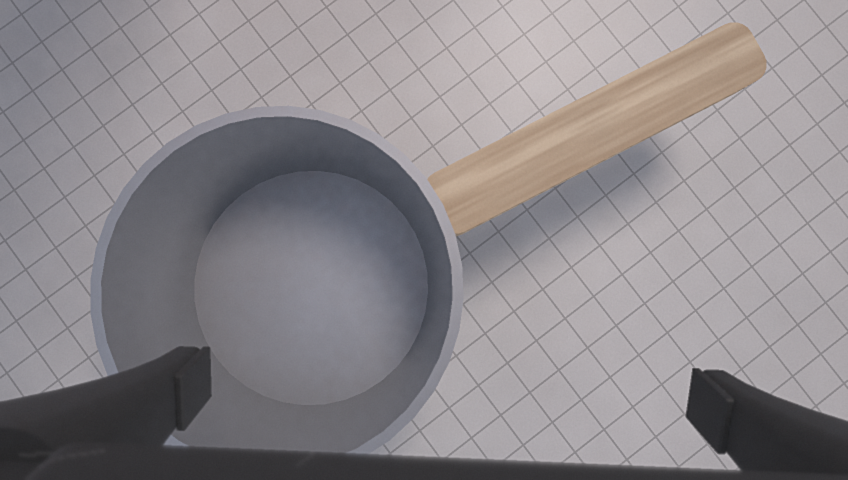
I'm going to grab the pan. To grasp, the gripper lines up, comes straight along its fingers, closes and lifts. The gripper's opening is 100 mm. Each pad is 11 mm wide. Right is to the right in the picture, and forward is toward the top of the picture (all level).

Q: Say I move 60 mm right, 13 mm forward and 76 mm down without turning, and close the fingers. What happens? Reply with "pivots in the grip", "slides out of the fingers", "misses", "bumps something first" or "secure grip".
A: bumps something first

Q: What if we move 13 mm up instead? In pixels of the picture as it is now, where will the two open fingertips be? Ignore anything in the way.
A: (187, 382) and (719, 405)

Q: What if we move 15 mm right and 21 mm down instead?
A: (301, 357) and (708, 375)
